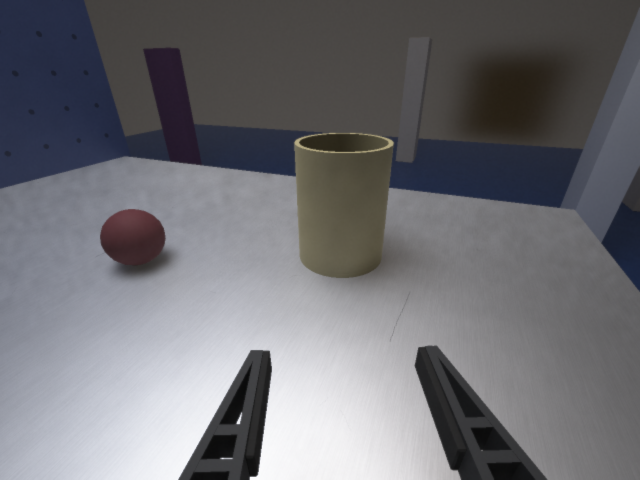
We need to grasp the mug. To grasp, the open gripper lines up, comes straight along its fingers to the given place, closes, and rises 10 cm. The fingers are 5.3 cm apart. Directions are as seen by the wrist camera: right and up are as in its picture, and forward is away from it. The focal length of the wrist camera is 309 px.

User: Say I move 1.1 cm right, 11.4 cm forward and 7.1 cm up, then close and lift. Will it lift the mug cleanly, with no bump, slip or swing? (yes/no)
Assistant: no

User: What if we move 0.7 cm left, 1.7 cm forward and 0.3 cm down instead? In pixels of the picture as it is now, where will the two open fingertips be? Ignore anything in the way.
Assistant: [259, 350] and [386, 347]

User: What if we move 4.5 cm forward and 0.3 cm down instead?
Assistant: [285, 330] and [388, 328]

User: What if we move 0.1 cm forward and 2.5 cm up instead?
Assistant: [271, 291] and [415, 288]

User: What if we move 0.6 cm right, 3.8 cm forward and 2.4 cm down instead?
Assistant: [296, 378] and [404, 375]

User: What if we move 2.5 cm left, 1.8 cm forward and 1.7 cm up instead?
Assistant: [219, 304] and [344, 301]

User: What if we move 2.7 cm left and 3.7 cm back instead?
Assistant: [138, 417] and [353, 411]

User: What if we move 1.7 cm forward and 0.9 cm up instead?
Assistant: [277, 322] and [403, 319]
